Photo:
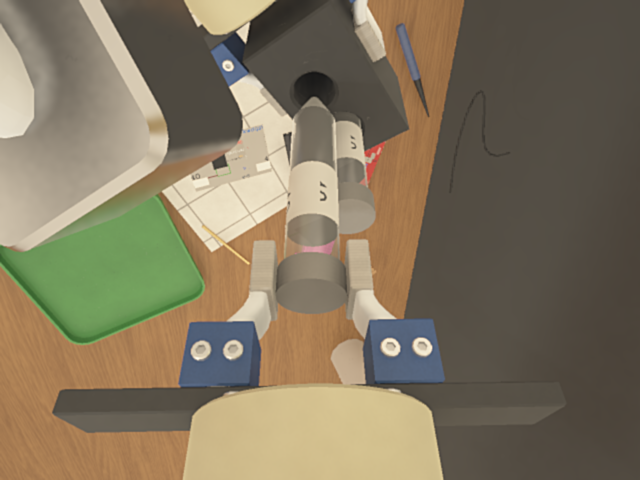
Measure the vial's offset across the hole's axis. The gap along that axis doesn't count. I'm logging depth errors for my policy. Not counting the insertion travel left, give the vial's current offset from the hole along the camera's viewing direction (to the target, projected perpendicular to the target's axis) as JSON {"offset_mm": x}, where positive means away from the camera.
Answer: {"offset_mm": 3.0}
